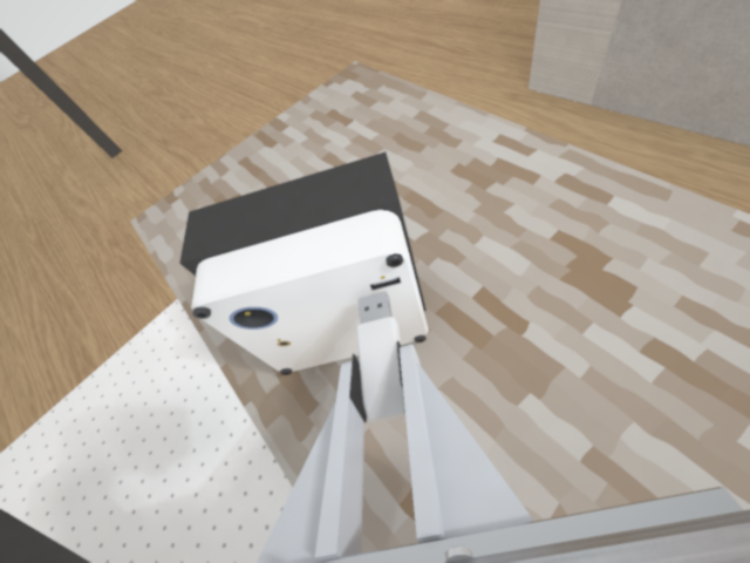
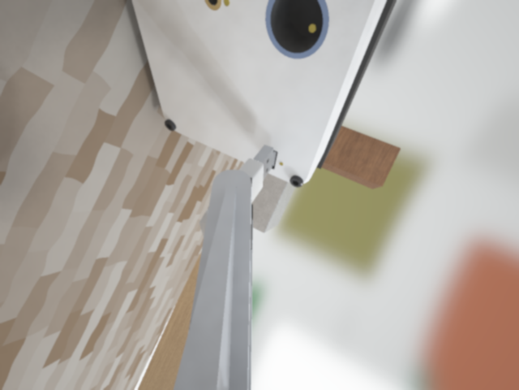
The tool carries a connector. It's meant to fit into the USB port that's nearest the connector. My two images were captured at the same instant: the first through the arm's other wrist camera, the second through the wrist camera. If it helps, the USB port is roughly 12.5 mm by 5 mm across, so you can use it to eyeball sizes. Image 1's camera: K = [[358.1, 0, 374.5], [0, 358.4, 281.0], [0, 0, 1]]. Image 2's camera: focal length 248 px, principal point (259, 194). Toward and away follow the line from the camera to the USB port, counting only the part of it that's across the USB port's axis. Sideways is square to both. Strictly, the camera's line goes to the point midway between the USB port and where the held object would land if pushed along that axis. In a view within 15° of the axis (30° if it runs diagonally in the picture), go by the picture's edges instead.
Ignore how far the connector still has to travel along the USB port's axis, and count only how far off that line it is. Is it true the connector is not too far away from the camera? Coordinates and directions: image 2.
Yes
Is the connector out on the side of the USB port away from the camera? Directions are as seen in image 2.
No
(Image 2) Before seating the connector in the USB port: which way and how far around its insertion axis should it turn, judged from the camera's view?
clockwise 5°
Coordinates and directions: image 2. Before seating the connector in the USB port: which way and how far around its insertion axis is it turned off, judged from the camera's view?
counterclockwise 5°
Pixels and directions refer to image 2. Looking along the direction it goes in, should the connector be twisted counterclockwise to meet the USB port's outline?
No.
